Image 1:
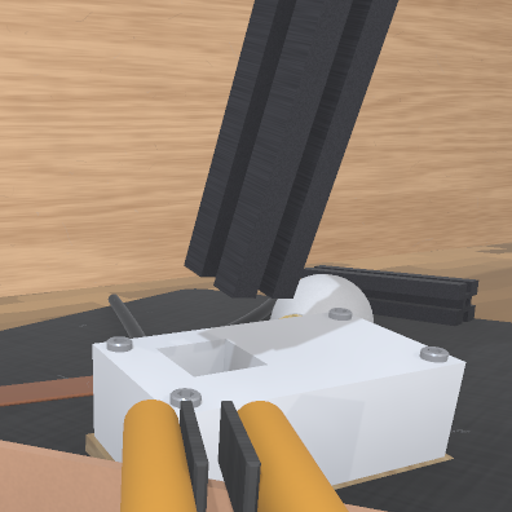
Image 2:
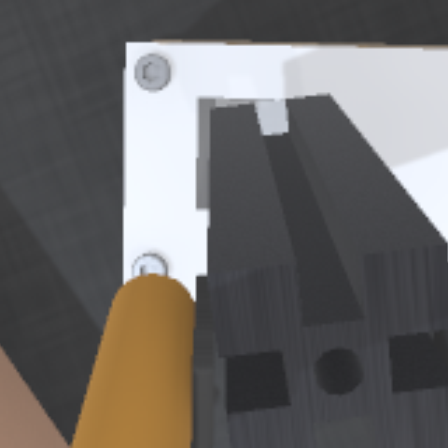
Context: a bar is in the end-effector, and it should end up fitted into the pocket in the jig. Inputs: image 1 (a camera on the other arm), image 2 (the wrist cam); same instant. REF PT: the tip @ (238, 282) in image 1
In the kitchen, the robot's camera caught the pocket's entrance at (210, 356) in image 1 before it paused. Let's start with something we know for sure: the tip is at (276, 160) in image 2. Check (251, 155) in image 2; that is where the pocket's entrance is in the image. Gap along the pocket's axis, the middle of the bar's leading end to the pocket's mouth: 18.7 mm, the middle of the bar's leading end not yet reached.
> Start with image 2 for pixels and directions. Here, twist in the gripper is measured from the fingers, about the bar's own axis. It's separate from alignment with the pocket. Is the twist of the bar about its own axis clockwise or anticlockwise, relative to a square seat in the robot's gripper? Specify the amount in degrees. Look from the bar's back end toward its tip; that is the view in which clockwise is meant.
8° anticlockwise

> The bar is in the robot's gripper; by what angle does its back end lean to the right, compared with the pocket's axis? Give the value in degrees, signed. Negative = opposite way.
9

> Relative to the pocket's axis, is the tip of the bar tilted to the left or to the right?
Left
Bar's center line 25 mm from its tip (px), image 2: (286, 193)
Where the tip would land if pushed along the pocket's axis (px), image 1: (232, 352)
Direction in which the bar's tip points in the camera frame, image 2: [-0.03, -0.31, 0.95]

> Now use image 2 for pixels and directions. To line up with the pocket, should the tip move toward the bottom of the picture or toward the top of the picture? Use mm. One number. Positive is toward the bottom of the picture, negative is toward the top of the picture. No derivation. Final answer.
0
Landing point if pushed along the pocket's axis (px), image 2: (287, 156)

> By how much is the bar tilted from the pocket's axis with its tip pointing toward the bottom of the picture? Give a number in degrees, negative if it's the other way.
-9

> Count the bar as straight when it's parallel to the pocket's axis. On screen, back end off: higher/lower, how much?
Lower, 9°
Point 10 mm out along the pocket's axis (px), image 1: (212, 318)

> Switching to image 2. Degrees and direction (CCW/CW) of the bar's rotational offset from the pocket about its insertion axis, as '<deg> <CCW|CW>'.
8 CCW

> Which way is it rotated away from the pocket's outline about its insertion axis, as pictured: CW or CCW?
CCW
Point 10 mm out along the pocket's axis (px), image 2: (244, 157)
